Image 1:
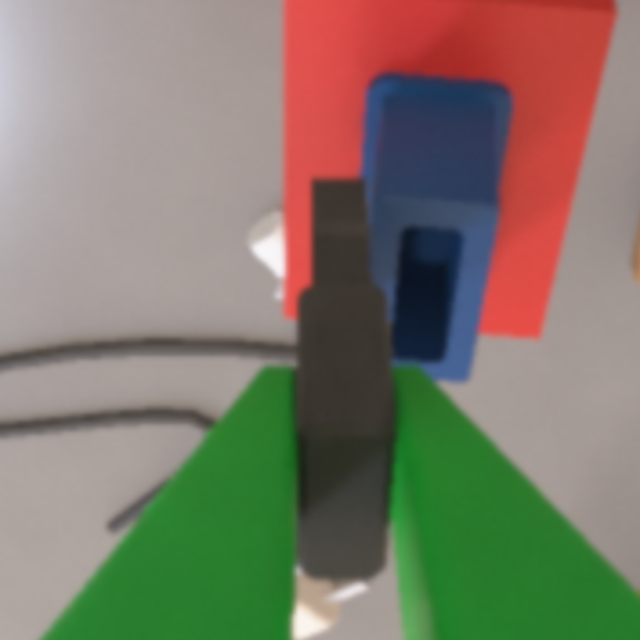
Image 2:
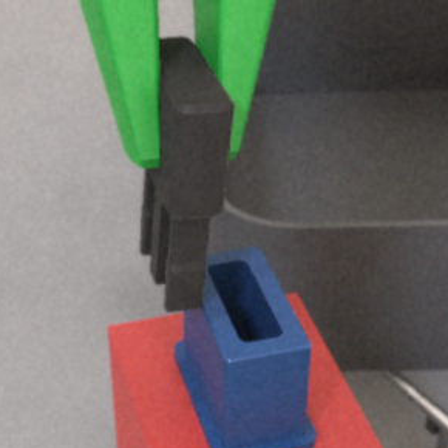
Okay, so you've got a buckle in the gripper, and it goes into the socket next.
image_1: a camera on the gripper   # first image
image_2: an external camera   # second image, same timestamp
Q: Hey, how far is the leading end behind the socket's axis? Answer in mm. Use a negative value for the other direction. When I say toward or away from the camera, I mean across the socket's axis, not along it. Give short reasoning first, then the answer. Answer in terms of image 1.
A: Image 1: leading end at x=337, y=243, socket at x=424, y=298
Image 2: leading end at x=169, y=278, socket at x=243, y=299
Let g be the gap along the axis, d the offset away from image 1's camera, and s the offset to the right in image 1
s ≈ -11.4 mm
In image 1 it looks -6.3 mm out along the axis: 0.68 g + 0.74 d + 0.04 s = -6.3
In image 2 it looks 3.8 mm out along the axis: 0.79 g - 0.58 d + 0.19 s = 3.8
Solving: g = 1.0 mm, d = -8.9 mm
Answer: -8.9

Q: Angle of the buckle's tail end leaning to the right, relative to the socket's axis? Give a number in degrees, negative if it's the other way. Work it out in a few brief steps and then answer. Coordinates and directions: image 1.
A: Leading end at x=337, y=243
30 mm back along its center line: x=342, y=428
If it were straight, that would be at x=316, y=427
The difference has a component of 25.8 px to the right
At about 9.44 px/mm, that's 25.8 / 9.44 = 2.7 mm
Its tail end leans asin(2.7 / 30) = 5° that way, so its leading end points to the left
Answer: 5

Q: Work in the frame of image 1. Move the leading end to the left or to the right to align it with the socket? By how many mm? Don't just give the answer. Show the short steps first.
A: Leading end at x=337, y=243, socket at x=424, y=298
Gap along the axis ≈ 1.0 mm
Pushed straight in, it lands at x=337, y=238
Its miss has a component of 90.8 px to the left
Scale that way ≈ 7.96 px/mm
Offset = 90.8 / 7.96 = 11.4 mm
Answer: Right, 11.4 mm

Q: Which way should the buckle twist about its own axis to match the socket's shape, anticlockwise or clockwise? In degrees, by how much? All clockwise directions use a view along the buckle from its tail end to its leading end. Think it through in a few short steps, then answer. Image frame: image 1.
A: Across its leading end, its midline runs from x=310, y=243 to x=363, y=243
Matched to the socket, that would run from x=310, y=243 to x=363, y=244
So it's rolled about 1° anticlockwise
Answer: Clockwise, 1°

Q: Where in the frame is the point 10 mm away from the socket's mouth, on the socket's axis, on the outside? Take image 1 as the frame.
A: x=422, y=353

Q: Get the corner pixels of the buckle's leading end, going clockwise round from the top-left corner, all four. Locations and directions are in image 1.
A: x=310, y=177, x=366, y=177, x=361, y=303, x=310, y=303

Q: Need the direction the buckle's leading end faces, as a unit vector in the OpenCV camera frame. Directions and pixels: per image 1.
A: [-0.04, -0.77, 0.64]

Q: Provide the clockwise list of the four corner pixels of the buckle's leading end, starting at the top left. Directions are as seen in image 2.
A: x=139, y=249, x=172, y=246, x=201, y=308, x=166, y=312

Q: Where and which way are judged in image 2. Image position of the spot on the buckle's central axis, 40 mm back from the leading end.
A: x=185, y=76

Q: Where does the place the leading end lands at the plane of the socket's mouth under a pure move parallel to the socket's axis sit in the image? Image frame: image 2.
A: x=169, y=282

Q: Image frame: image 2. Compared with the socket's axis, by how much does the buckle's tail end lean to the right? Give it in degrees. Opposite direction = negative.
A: 5

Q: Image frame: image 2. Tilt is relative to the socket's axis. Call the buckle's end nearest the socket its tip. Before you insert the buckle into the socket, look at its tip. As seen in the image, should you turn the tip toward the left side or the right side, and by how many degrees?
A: The right side, 5 degrees

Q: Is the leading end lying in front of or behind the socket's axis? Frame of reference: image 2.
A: Behind

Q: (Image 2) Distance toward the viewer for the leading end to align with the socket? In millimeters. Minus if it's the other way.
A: 5.4
